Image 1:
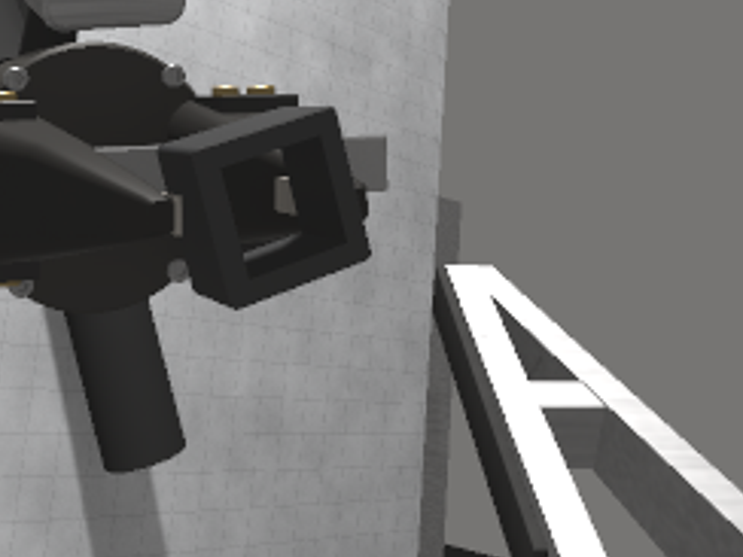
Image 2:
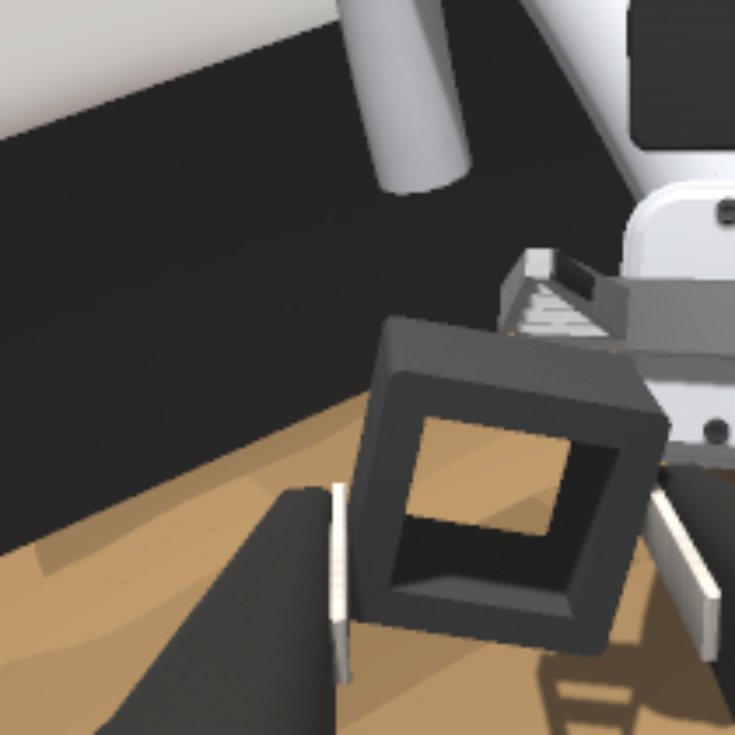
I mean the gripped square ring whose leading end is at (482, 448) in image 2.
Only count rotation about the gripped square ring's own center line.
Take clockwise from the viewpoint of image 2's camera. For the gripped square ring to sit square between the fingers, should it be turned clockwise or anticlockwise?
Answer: anticlockwise
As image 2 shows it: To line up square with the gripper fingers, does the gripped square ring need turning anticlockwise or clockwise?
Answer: anticlockwise
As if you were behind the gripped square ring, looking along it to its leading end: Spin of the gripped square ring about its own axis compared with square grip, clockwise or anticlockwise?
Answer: clockwise
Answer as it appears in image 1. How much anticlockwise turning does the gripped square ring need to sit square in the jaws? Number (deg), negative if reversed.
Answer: -14.1
